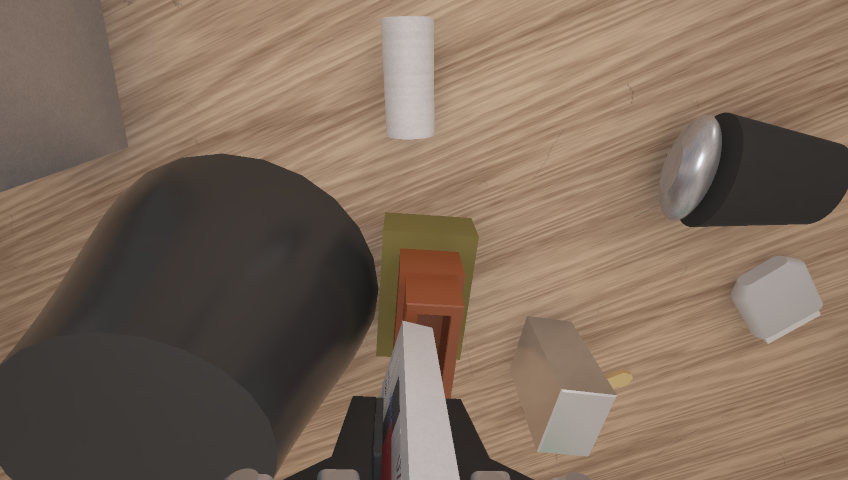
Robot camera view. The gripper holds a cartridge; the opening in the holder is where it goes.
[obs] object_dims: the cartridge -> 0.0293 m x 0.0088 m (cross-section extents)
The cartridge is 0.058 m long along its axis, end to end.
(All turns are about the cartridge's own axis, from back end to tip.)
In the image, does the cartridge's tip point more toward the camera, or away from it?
Away
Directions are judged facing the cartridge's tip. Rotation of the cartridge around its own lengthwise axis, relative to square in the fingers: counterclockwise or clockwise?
Counterclockwise
